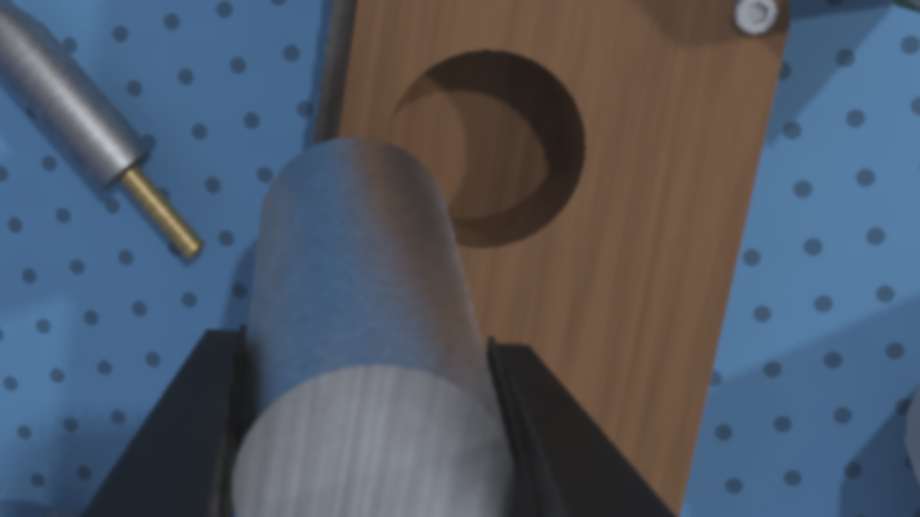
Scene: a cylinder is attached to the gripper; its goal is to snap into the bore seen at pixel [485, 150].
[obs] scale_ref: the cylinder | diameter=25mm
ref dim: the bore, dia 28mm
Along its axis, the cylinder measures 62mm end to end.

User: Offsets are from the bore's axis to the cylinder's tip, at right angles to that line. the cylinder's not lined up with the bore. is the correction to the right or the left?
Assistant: to the right
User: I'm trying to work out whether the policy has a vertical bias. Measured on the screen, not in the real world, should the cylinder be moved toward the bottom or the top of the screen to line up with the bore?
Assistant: Top
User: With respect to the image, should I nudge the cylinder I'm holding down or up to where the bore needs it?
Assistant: up
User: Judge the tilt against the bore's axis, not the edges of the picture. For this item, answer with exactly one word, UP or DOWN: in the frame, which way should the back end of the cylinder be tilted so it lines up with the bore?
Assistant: UP
